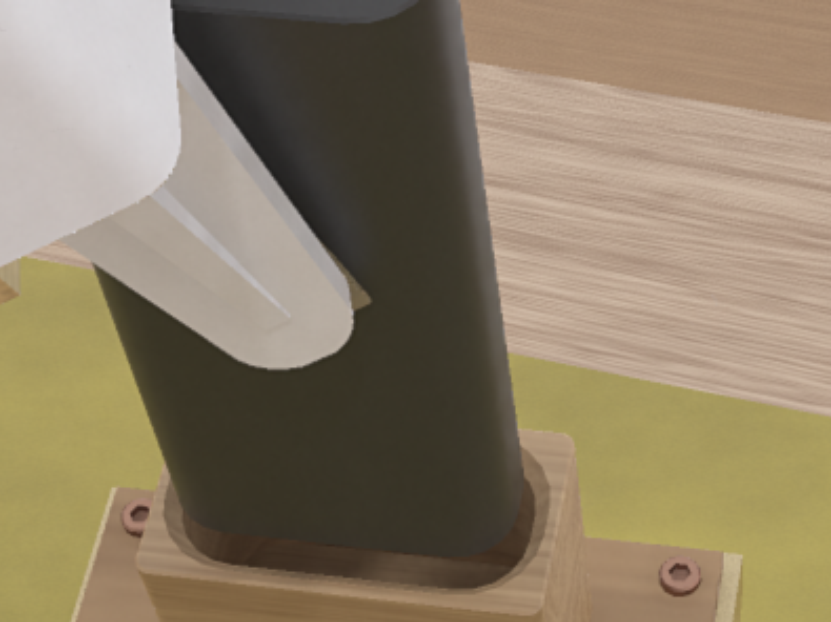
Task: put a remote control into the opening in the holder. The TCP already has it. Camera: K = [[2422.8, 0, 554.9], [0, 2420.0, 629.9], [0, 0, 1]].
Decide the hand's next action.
It's lined up and straight, so slide it straight in.
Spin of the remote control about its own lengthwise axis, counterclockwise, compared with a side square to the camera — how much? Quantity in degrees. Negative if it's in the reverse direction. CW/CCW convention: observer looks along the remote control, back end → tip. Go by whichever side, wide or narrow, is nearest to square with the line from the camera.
-24
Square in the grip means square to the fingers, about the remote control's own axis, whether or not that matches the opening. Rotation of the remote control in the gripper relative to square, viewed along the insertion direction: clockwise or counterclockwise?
Clockwise
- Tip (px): [350, 483]
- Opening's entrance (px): [355, 500]
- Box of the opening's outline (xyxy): [178, 424, 534, 581]
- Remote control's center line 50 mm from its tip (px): [286, 228]
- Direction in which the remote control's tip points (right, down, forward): [0.06, 0.50, 0.87]
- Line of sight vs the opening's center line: 34°
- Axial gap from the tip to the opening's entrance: 4.0 mm
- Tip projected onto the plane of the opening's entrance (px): [354, 500]
